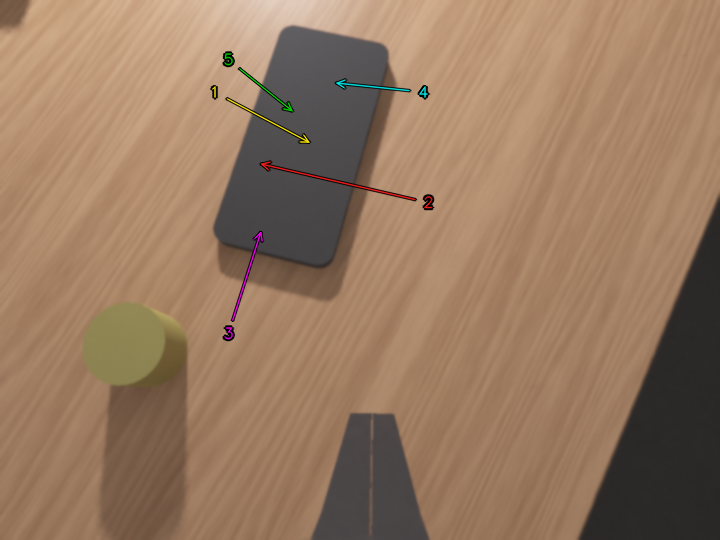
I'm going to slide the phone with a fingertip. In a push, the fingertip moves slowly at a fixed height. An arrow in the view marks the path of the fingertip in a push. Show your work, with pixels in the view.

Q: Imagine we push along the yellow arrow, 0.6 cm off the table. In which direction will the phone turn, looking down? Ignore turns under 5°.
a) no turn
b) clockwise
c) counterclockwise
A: Center of mass: (305, 140)
Path: (227, 98) to (308, 142)
The line of the push goes through the center of mass.
That leaves almost no lever to turn it.
Answer: a
